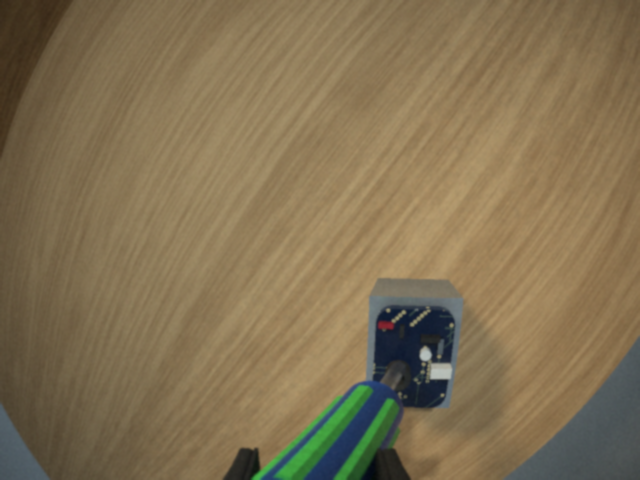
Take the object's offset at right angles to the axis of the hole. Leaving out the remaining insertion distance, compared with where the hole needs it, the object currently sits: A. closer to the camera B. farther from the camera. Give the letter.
A
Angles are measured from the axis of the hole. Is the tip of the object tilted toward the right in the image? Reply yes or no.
yes
